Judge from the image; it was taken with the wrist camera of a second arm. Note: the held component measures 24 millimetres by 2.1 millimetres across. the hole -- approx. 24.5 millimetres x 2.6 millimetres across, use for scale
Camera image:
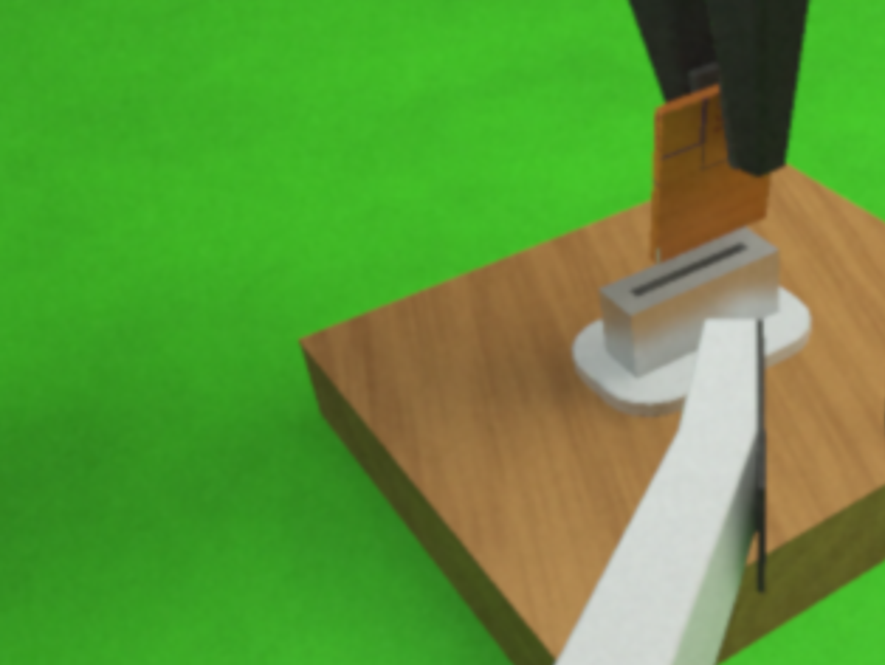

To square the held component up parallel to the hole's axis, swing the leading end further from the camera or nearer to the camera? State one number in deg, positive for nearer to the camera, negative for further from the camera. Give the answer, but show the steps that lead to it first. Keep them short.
If it were straight, the held component would be seen about 58° from end-on
It's seen about 49° from end-on
Its upper end leans 58 - 49 = 9° nearer to the camera, so its leading end points further from the camera
Answer: +9
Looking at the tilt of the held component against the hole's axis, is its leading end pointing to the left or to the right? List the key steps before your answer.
Leading end at (709, 238)
20 mm back along its center line: (716, 148)
If it were straight, that would be at (704, 137)
The difference has a component of 11.5 px to the right
At about 6.01 px/mm, that's 11.5 / 6.01 = 1.9 mm
Its upper end leans asin(1.9 / 20) = 5° that way, so its leading end points to the left
Answer: left
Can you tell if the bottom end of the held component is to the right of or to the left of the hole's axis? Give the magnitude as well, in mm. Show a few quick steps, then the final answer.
Leading end at (709, 238), hole at (690, 269)
Gap along the axis ≈ 4.7 mm
Pushed straight in, it lands at (710, 260)
Its miss has a component of 19.9 px to the right
Scale that way ≈ 5.61 px/mm
Offset = 19.9 / 5.61 = 3.5 mm
Answer: right, 3.5 mm
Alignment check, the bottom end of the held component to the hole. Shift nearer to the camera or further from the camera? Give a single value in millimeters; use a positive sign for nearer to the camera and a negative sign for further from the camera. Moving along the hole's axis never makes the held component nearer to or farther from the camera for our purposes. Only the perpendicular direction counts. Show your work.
Leading end at (709, 238), hole at (690, 269)
Gap along the axis ≈ 4.7 mm
Pushed straight in, it lands at (710, 260)
Its miss has a component of 7.2 px further from the camera
Scale that way ≈ 3.1 px/mm
Offset = 7.2 / 3.1 = 2.3 mm
Answer: +2.3
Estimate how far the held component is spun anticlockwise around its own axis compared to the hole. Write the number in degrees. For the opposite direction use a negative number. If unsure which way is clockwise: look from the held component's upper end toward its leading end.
0
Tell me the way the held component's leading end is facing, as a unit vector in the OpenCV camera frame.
[-0.08, 0.70, 0.71]
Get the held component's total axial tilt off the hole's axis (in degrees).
11 degrees
